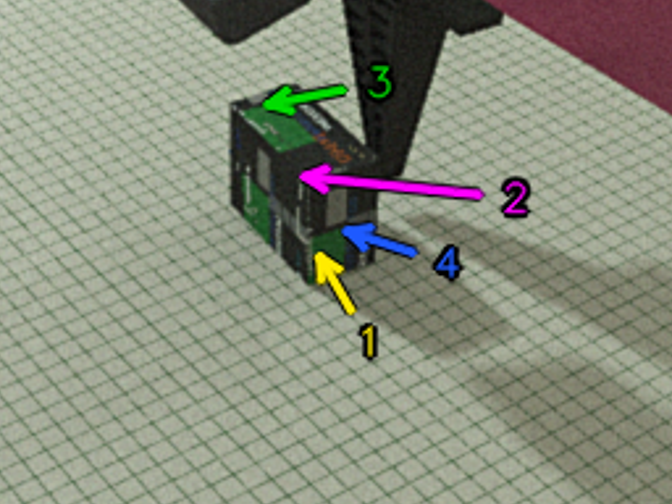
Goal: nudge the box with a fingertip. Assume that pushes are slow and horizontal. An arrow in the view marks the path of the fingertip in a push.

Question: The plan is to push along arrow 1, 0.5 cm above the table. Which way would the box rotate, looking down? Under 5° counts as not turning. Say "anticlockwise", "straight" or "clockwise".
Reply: straight
